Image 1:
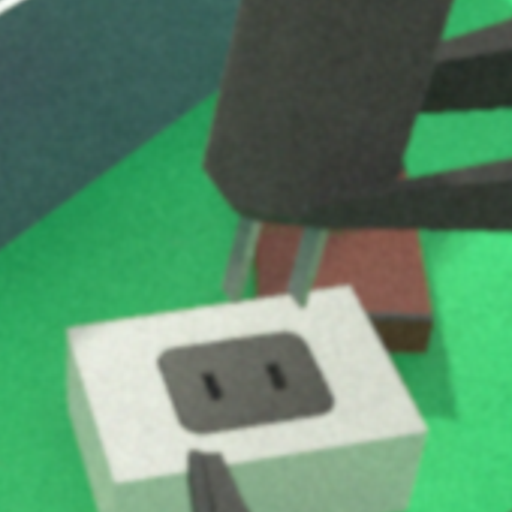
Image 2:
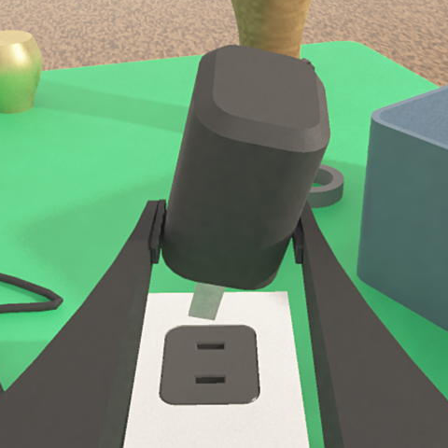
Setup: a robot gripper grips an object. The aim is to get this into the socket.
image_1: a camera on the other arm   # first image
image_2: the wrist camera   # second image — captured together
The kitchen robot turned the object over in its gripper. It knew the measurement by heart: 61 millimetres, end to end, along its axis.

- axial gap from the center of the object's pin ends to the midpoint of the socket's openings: 2.13 cm
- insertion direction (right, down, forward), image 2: [0.00, 0.88, 0.47]
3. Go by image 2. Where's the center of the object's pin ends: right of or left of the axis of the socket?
left
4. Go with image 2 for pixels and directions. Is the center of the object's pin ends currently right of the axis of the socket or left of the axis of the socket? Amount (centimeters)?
0.14 cm left
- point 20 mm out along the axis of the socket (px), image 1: (253, 300)
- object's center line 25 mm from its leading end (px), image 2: (225, 221)
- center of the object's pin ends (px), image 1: (263, 299)
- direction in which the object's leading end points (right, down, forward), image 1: [-0.17, 0.84, 0.52]
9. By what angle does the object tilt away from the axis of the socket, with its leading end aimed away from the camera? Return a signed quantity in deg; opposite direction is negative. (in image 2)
+14
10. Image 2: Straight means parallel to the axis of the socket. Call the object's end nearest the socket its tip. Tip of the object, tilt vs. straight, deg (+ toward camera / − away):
-14°
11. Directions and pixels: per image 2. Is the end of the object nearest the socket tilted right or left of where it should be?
left
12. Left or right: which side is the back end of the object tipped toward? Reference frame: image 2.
Right
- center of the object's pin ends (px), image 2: (202, 296)
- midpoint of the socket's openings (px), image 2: (210, 361)
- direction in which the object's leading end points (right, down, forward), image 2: [-0.22, 0.73, 0.65]
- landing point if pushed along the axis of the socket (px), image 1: (253, 384)
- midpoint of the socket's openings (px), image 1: (244, 380)
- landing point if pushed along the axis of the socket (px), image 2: (204, 365)
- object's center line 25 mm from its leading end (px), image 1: (299, 167)
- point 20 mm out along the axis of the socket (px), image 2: (208, 297)
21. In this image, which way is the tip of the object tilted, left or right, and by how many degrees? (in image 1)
Left, 8 degrees
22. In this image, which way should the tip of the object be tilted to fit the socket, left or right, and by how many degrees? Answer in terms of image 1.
Right, 8 degrees
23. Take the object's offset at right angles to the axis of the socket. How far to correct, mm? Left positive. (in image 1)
1.7 mm
